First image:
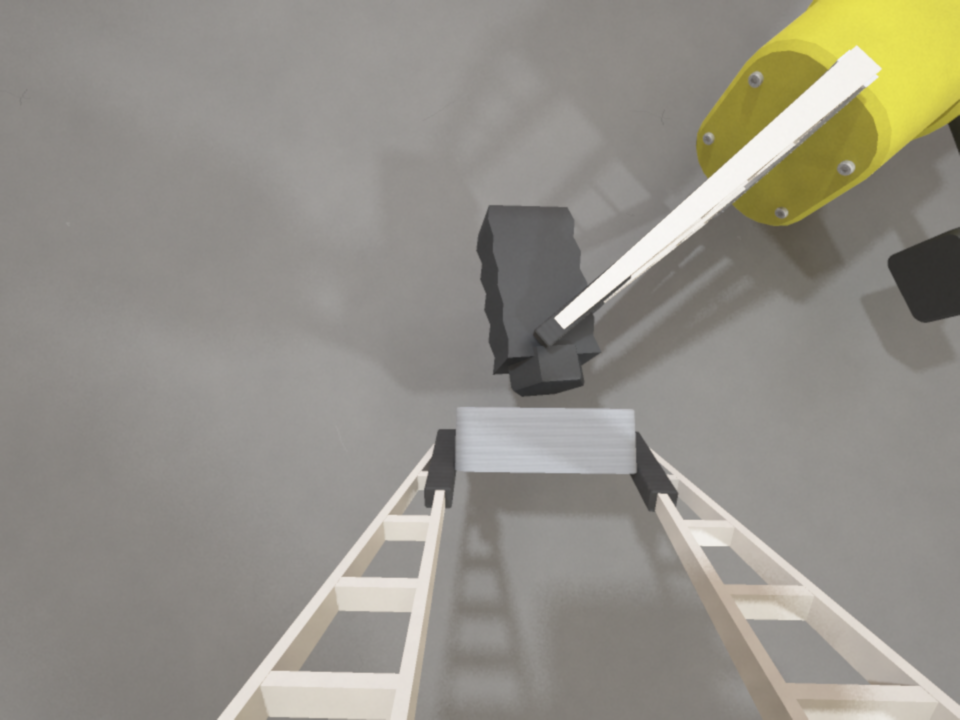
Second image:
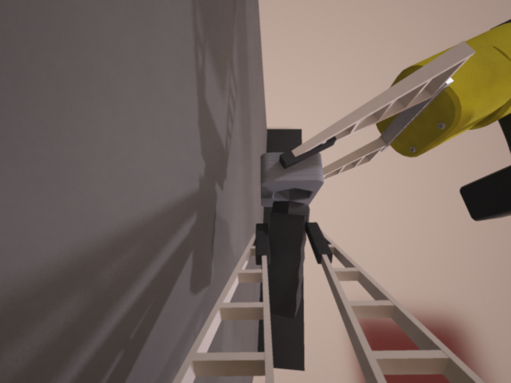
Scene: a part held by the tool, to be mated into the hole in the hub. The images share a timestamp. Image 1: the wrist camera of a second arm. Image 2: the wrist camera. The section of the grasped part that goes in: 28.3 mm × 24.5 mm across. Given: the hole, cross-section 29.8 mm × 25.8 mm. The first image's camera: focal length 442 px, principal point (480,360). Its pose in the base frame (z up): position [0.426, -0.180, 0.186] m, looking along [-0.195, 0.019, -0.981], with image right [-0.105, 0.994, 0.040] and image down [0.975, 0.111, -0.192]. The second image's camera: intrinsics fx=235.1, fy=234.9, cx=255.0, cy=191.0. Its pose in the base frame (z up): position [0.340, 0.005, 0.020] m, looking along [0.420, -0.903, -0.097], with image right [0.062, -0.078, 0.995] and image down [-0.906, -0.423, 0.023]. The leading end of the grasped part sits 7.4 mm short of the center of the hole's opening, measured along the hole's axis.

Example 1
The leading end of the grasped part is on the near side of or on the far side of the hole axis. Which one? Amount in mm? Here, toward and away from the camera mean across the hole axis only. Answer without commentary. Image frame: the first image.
1.0 mm to the far side
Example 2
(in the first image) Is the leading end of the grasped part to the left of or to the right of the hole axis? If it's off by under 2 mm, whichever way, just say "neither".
Right
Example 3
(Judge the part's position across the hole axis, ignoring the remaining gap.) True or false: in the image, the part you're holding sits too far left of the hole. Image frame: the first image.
False
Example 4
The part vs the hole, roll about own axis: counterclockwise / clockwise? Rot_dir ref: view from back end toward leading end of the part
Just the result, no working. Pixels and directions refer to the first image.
Counterclockwise
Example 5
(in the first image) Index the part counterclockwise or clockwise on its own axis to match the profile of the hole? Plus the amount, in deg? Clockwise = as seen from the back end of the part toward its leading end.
14 degrees clockwise
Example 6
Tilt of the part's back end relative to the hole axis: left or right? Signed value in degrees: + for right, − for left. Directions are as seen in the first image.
-9
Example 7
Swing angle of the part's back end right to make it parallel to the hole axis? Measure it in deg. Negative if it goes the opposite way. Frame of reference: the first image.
9
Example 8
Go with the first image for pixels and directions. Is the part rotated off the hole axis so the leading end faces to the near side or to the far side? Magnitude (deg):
7 degrees to the near side
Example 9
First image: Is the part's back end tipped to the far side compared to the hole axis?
Yes
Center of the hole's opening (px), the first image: (542,409)
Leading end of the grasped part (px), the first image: (549,388)
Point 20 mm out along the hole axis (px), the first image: (542,353)
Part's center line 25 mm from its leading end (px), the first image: (538,323)
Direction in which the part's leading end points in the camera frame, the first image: [0.12, 0.95, -0.27]
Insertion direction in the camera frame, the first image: [-0.01, 0.99, -0.13]
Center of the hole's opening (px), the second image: (291,195)
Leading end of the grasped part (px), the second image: (292,204)
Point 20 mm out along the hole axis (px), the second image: (293,222)
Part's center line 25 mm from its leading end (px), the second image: (288,240)
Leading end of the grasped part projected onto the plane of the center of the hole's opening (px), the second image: (291,194)
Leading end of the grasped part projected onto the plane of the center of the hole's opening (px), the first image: (549,409)
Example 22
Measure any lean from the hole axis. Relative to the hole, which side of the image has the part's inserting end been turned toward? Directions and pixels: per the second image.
Right
